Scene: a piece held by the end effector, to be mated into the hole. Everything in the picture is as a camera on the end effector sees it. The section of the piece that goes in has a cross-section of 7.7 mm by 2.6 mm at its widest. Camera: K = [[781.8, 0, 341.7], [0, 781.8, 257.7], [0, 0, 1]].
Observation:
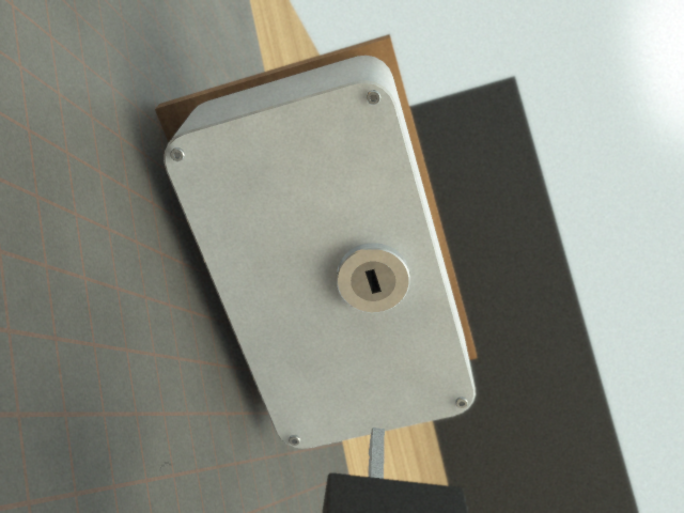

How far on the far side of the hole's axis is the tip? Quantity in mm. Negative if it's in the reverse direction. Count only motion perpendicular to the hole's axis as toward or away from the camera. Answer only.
3.6
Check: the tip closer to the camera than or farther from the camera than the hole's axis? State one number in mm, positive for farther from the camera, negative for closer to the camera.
3.6
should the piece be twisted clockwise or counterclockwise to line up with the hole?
counterclockwise
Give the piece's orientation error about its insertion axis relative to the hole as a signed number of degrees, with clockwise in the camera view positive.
24°
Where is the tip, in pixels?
[376, 433]
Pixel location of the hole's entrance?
[373, 281]
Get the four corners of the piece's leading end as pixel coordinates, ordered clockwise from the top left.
[371, 429], [382, 430], [381, 438], [370, 437]
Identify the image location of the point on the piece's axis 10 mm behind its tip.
[375, 462]
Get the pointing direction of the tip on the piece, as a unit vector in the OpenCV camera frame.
[0.06, -0.40, 0.91]
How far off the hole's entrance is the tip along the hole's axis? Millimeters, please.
68.2 mm
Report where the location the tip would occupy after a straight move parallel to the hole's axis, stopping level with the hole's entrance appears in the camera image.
[374, 292]
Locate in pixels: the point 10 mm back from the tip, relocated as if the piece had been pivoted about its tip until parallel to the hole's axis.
[377, 463]
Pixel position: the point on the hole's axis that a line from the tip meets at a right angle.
[374, 421]
